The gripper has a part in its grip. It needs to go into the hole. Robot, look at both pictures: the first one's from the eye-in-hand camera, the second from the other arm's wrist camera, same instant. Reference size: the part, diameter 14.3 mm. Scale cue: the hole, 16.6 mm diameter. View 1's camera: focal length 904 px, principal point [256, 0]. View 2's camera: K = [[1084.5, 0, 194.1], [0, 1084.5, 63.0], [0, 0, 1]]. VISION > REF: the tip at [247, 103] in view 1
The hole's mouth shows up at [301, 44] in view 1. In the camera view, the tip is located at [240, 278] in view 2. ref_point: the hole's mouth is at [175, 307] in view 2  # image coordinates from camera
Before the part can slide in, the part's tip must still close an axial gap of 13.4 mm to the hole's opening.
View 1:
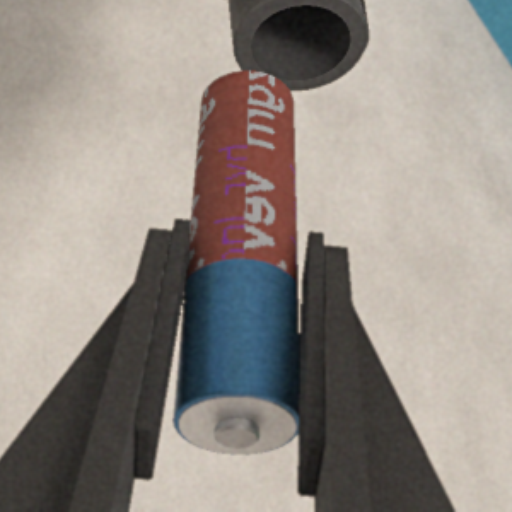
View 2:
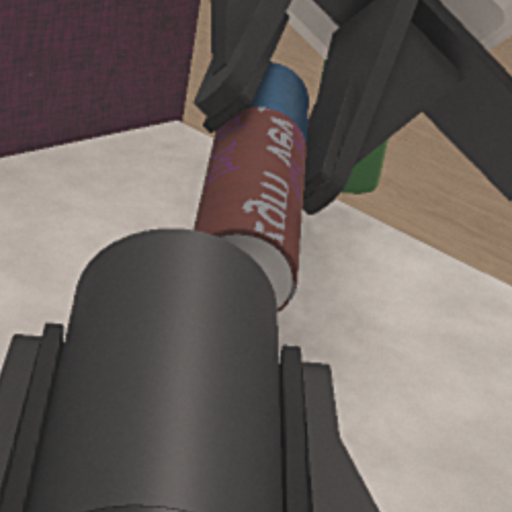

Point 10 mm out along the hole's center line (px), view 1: [309, 86]
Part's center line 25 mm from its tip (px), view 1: [243, 238]
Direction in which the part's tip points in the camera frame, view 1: [0.02, -0.62, 0.78]
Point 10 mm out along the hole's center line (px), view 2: [181, 250]
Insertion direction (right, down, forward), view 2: [-0.05, 0.49, -0.87]
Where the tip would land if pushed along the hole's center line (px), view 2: [239, 355]
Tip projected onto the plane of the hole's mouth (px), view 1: [241, 44]

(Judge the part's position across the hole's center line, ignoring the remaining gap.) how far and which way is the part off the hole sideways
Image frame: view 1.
9.8 mm left

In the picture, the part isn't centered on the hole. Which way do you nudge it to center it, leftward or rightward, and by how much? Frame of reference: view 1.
Rightward, 9.8 mm

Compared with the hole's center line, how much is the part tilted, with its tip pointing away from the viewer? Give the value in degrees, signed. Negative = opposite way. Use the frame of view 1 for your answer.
1

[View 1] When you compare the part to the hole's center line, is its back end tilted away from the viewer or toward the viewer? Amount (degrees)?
Toward, 1 degree

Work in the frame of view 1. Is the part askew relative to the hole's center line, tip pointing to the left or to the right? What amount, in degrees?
Right, 6 degrees

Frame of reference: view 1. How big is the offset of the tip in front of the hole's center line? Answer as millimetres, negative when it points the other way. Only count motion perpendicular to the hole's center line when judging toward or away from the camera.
1.9

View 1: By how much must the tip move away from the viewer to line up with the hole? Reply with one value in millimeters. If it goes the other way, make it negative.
1.9
